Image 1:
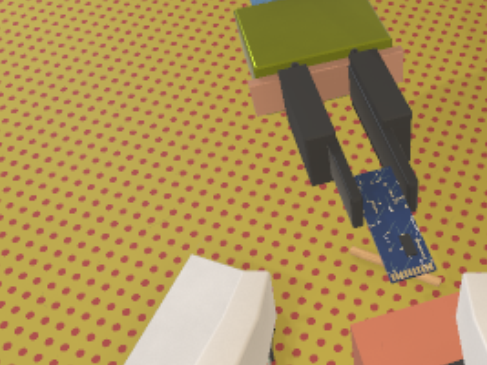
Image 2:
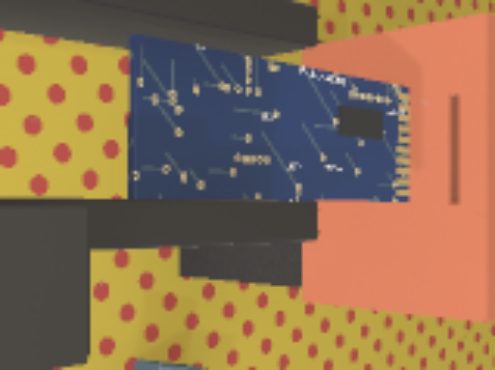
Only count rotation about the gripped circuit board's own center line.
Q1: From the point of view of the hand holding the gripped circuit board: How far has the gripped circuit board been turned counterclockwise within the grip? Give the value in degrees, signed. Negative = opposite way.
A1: 0
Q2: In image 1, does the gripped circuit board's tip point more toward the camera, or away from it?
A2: toward
